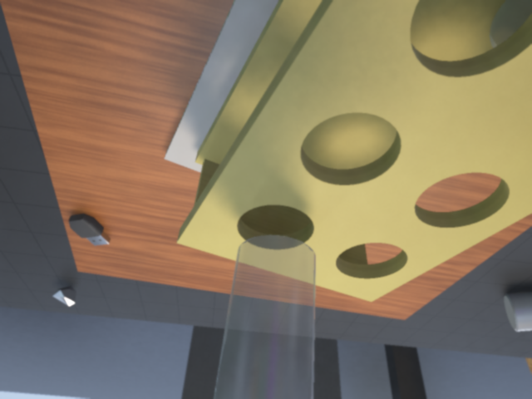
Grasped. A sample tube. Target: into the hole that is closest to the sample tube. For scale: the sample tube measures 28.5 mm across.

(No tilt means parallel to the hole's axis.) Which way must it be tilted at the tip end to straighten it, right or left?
left
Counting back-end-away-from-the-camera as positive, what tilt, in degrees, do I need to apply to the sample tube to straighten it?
-2 degrees
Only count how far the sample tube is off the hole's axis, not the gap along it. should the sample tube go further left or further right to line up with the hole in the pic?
further left
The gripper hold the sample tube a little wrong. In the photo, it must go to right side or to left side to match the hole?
Left side
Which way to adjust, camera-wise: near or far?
Far.
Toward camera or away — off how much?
3.7 mm toward the camera.
